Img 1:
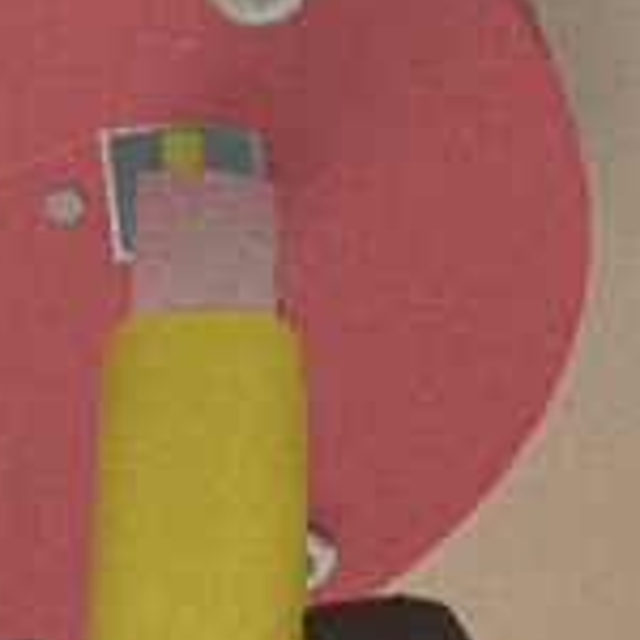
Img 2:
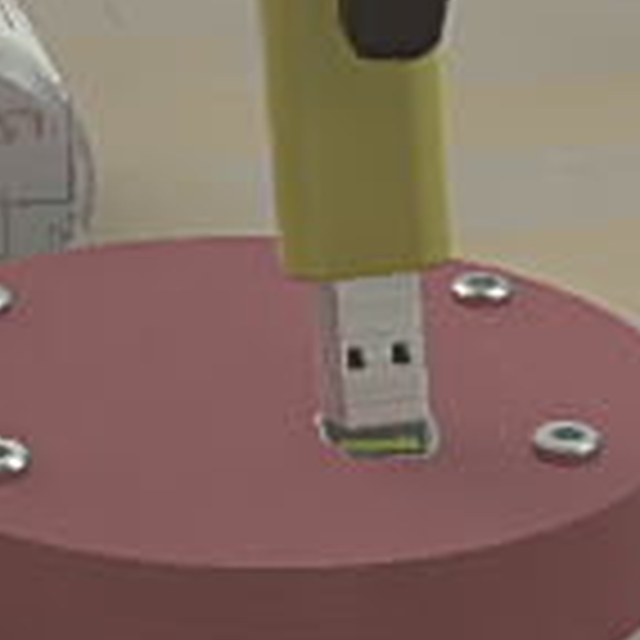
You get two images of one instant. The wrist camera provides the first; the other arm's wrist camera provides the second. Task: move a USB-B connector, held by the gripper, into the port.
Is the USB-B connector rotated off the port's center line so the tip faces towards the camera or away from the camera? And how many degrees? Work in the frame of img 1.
Towards, 5°

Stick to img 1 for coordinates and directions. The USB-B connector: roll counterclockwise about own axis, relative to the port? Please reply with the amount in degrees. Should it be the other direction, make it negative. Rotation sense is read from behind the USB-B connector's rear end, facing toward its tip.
0

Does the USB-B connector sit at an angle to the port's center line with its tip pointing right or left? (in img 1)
Right

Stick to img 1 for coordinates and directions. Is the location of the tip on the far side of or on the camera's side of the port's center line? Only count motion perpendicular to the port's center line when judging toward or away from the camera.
Far side

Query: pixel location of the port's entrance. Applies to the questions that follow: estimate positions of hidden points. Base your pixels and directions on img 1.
(185, 188)

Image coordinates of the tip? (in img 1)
(210, 219)

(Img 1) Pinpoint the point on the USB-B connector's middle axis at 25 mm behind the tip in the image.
(201, 590)

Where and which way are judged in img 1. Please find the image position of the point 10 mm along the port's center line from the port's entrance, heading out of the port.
(203, 307)

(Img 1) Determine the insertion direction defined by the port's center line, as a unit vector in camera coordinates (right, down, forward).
[-0.14, -0.66, 0.74]

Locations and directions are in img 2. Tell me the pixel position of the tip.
(376, 415)

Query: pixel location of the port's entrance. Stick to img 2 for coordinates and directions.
(380, 435)

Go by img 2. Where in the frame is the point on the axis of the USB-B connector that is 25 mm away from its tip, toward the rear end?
(352, 91)

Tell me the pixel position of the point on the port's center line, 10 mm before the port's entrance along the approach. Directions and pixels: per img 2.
(385, 315)

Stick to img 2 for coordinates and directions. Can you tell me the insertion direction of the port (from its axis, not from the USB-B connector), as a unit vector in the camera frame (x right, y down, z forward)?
[-0.03, 0.86, 0.51]

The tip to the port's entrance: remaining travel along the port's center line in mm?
2.2 mm

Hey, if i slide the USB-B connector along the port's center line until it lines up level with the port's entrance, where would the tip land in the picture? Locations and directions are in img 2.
(375, 441)

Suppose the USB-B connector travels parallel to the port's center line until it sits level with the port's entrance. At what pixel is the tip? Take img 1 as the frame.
(206, 194)
